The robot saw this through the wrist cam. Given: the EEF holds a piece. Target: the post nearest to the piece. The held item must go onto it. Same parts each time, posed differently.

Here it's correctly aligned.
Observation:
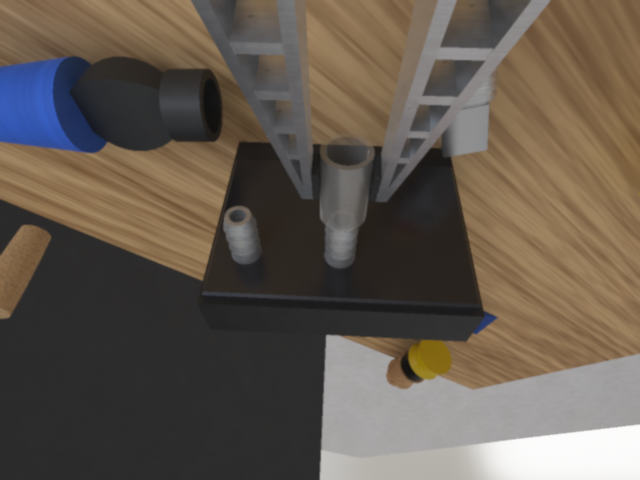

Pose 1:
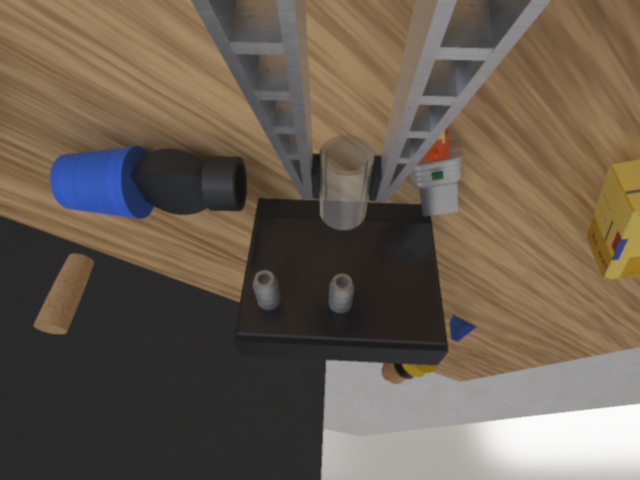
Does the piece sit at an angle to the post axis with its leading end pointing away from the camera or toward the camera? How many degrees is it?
Away, 3 degrees

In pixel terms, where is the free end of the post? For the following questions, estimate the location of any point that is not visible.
[342, 282]

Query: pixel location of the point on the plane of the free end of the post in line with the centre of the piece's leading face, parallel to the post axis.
[337, 288]

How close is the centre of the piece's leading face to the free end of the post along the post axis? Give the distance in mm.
59 mm
